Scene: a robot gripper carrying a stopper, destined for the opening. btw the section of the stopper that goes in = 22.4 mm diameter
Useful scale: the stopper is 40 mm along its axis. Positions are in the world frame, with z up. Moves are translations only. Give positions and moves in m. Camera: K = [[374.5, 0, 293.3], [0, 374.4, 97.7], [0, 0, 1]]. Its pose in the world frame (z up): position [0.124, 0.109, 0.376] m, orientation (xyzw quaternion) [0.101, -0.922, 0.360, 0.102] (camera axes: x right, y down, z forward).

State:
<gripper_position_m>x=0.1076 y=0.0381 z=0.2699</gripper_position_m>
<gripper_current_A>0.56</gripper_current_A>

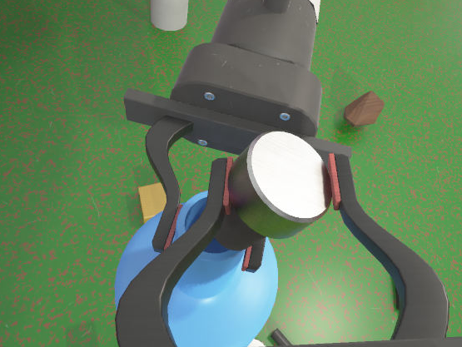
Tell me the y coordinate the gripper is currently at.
0.0381
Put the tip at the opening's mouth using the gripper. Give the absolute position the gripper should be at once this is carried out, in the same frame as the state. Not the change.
x=0.1142 y=0.0381 z=0.2661
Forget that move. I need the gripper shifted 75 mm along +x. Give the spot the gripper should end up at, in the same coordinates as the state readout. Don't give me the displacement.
x=0.1826 y=0.0381 z=0.2699
